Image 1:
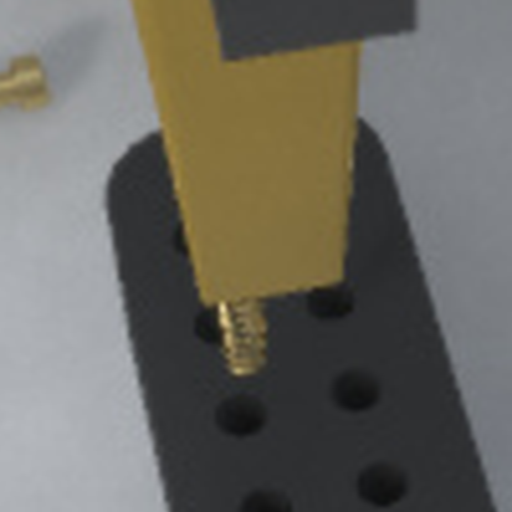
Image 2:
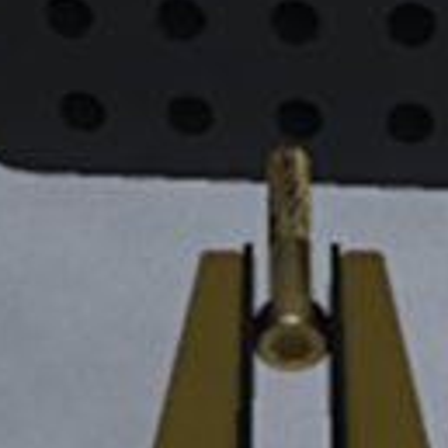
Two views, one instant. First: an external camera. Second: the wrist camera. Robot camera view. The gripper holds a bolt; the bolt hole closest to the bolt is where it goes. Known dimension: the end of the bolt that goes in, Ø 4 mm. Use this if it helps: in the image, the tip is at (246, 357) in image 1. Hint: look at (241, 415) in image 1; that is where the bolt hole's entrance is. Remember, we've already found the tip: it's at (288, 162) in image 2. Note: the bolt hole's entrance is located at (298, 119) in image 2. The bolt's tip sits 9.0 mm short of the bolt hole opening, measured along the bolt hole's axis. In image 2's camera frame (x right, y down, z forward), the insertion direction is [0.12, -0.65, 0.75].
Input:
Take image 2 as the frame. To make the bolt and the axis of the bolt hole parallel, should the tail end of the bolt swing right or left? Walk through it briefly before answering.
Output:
Tip at (288, 162)
20 mm back along its center line: (290, 296)
If it were straight, that would be at (260, 297)
The difference has a component of 29.7 px right
At about 11.7 px/mm, that's 29.7 / 11.7 = 2.5 mm
Its tail end leans asin(2.5 / 20) = 7° that way, so its tip points left
=> Left
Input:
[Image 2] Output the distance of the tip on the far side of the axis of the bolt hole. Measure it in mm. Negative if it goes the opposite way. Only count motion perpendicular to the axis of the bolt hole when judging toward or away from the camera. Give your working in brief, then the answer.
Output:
Image 2: tip at (288, 162), bolt hole at (298, 119)
Image 1: tip at (246, 357), bolt hole at (241, 415)
Let g be the gap along the axis, d the offset away from image 2's camera, and s the offset to the right in image 2
s ≈ -0.2 mm
In image 2 it looks 4.2 mm out along the axis: 0.56 g + 0.83 d = 4.2
In image 1 it looks 1.1 mm across the axis (right is positive): -0.99 d - 0.11 s = 1.1
Solving: g = 9.1 mm, d = -1.1 mm
=> -1.1
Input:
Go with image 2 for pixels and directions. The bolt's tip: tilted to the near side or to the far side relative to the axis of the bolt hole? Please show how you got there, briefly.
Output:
Tip at (288, 162)
20 mm back along its center line: (290, 296)
If it were straight, that would be at (260, 297)
The difference has a component of 6.0 px to the near side
At about 8.86 px/mm, that's 6.0 / 8.86 = 0.7 mm
Its tail end leans asin(0.7 / 20) = 2° that way, so its tip points to the far side
=> Far side
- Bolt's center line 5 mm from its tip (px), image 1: (243, 331)
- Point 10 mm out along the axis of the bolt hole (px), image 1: (233, 353)
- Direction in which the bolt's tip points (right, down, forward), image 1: [-0.08, 0.53, 0.84]
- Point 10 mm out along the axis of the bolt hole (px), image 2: (286, 177)
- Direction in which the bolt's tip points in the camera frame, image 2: [-0.01, -0.64, 0.76]
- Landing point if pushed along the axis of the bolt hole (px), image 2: (298, 110)
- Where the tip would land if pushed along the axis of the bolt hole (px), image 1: (253, 413)
